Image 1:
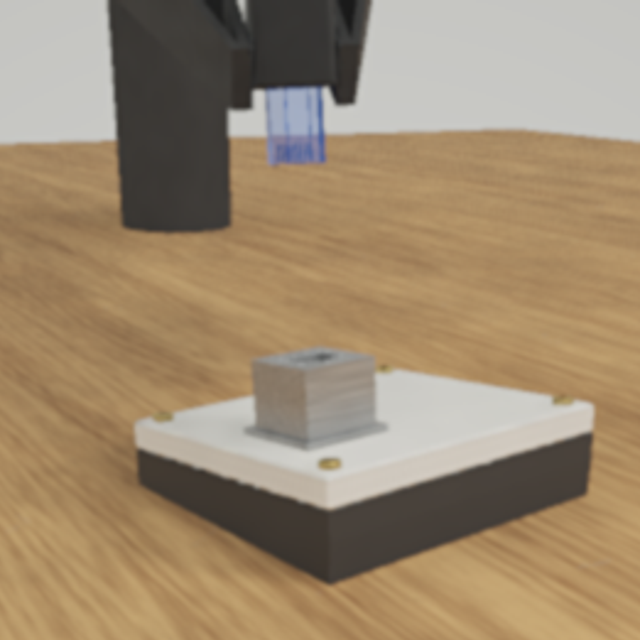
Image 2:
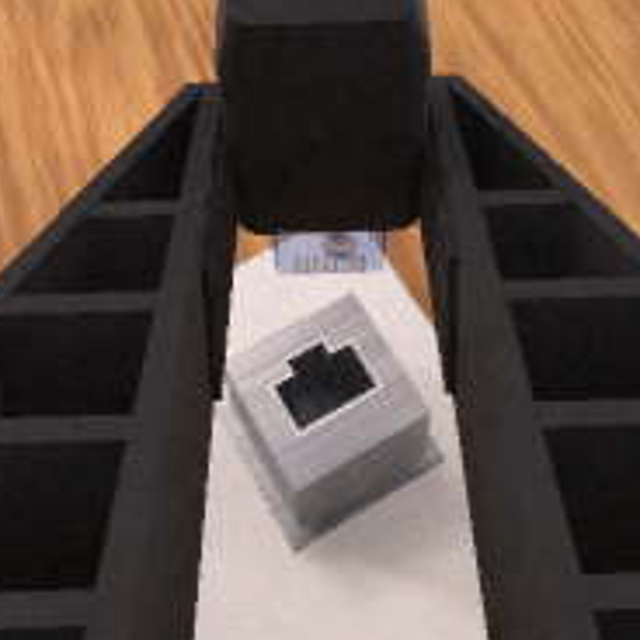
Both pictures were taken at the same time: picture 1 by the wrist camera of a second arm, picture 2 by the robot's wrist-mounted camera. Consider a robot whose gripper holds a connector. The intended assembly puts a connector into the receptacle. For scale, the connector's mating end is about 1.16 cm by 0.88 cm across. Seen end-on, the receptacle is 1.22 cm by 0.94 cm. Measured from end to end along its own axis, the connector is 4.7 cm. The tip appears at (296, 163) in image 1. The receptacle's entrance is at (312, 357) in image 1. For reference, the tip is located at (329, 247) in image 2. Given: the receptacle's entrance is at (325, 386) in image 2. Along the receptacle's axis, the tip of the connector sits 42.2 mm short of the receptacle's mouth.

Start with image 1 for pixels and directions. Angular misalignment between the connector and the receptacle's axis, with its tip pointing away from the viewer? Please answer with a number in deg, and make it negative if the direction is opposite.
0.0
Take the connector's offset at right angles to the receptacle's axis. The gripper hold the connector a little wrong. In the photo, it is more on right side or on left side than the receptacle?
Left side
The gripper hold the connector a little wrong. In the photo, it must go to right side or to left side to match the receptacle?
Right side
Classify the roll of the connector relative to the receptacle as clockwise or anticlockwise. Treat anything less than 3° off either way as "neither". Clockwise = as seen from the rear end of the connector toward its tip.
clockwise
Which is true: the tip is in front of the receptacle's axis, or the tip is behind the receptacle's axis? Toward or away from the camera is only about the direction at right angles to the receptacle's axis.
behind
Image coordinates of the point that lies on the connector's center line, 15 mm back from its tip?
(293, 88)
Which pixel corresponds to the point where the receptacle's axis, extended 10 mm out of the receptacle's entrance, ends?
(310, 314)
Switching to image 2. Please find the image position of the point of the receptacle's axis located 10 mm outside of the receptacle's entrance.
(323, 356)
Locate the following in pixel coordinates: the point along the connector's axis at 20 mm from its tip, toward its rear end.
(326, 150)
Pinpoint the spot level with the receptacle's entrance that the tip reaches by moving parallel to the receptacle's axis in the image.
(334, 393)
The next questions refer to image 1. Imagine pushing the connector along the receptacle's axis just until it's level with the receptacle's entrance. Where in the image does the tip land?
(306, 357)
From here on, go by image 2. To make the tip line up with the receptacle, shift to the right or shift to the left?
left
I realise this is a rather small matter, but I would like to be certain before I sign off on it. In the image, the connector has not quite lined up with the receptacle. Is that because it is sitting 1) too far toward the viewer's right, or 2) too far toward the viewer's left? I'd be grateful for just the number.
1
